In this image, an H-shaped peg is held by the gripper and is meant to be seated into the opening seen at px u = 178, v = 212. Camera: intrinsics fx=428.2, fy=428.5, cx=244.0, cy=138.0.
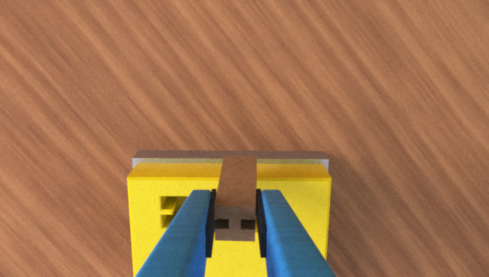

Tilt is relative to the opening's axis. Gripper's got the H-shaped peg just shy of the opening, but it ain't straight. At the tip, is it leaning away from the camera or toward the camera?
Toward
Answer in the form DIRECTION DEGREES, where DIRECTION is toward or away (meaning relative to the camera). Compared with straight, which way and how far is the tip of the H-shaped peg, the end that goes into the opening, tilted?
toward 8
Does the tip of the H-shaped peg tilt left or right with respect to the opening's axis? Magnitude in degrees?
right, 1°
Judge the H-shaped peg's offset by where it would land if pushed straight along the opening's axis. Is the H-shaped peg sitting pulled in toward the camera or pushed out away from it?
Pulled in toward the camera, 22.6 mm.
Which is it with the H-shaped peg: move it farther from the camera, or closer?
Move it farther from the camera, 22.6 mm.
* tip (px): (240, 170)
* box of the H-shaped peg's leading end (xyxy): [223, 155, 256, 185]
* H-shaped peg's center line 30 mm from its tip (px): (235, 217)
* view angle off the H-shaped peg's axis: 27°
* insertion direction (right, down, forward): [-0.01, -0.26, 0.97]
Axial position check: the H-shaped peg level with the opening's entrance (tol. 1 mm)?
no
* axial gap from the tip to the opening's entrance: 4.8 mm
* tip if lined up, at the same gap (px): (176, 218)
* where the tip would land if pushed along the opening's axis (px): (240, 166)
